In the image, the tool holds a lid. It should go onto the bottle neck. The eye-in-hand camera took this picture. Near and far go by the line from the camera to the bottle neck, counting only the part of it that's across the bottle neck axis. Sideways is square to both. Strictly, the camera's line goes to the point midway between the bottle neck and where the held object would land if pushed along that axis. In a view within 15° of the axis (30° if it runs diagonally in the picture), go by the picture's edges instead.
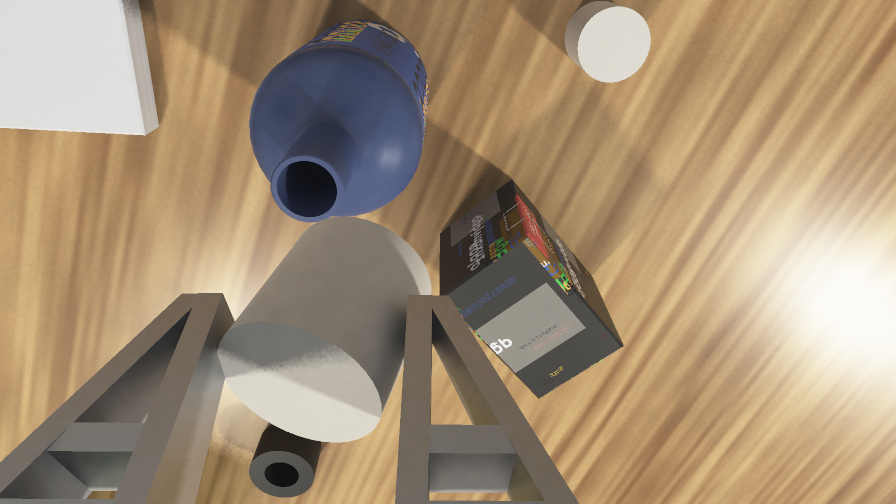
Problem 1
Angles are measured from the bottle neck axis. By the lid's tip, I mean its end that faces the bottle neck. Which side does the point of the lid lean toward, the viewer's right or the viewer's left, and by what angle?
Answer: The viewer's right, 9°
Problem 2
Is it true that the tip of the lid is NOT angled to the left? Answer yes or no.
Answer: yes
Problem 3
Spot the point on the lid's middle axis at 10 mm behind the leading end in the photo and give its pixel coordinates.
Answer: (326, 337)
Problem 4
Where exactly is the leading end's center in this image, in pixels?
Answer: (363, 275)
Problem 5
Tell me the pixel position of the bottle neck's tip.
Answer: (306, 189)
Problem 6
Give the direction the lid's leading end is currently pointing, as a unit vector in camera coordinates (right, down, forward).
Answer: [0.26, -0.59, 0.76]
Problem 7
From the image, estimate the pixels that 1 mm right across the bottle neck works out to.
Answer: 7.0
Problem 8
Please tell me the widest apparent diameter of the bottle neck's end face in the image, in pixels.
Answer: 75
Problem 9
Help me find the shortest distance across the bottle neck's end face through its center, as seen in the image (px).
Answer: 66
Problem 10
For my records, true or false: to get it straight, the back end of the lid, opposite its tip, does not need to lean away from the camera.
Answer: True
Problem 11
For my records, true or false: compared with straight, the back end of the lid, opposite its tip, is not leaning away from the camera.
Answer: False
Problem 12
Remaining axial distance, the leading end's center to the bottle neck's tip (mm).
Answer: 24 mm
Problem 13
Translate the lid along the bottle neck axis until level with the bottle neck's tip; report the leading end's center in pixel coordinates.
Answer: (382, 196)
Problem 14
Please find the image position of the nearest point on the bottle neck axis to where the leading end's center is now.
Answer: (263, 266)
